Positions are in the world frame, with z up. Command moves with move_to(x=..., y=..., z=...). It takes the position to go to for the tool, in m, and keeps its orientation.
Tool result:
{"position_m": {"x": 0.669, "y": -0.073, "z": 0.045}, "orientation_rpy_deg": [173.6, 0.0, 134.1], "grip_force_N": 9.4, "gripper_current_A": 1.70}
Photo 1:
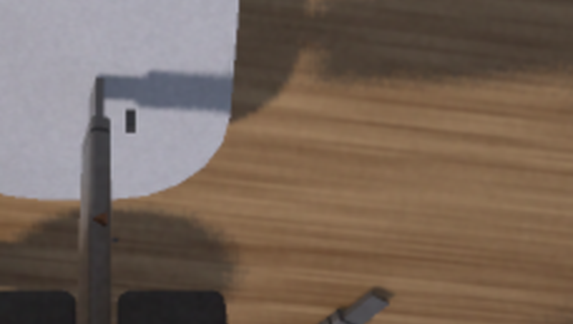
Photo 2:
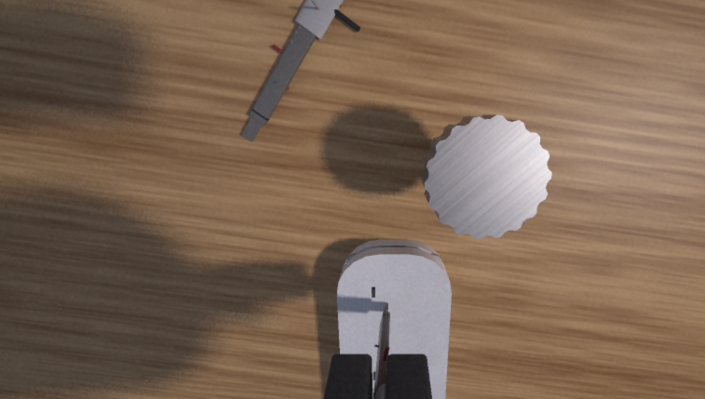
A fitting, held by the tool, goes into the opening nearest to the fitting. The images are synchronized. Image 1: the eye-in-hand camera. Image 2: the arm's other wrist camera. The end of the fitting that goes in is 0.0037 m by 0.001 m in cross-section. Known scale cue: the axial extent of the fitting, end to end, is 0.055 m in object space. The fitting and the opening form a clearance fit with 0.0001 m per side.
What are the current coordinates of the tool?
{"x": 0.669, "y": -0.073, "z": 0.045}
